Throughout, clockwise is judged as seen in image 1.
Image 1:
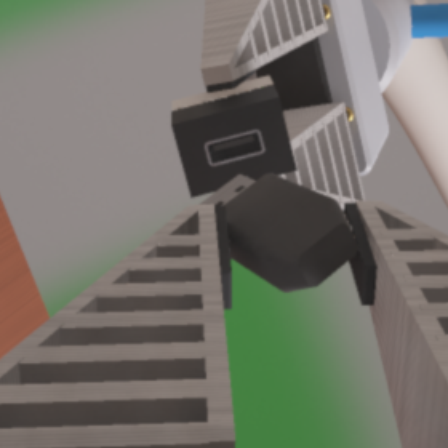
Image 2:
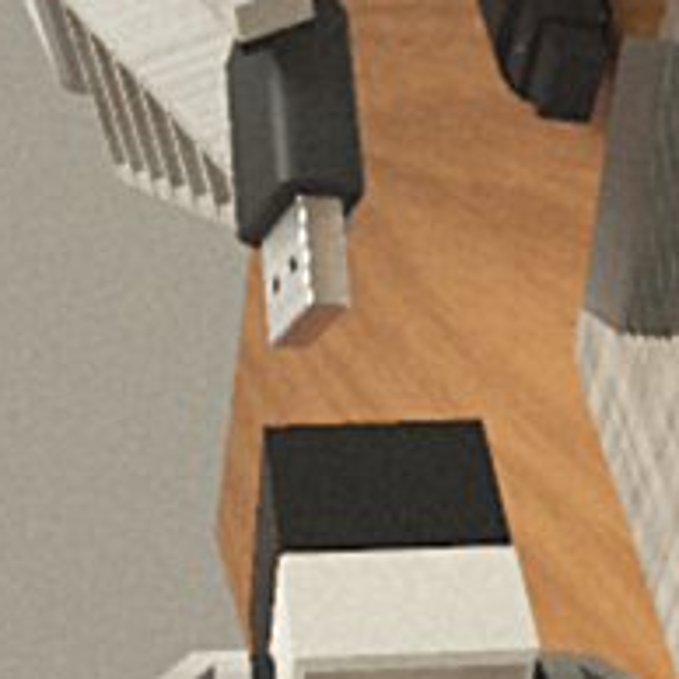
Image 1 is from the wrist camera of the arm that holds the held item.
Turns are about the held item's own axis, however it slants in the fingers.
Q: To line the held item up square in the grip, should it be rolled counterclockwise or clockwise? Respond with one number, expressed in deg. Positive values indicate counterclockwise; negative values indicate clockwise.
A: -28
